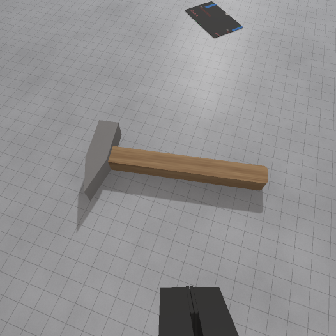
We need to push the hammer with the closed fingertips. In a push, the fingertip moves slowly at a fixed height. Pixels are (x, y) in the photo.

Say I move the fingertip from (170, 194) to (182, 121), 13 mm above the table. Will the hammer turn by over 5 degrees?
Yes
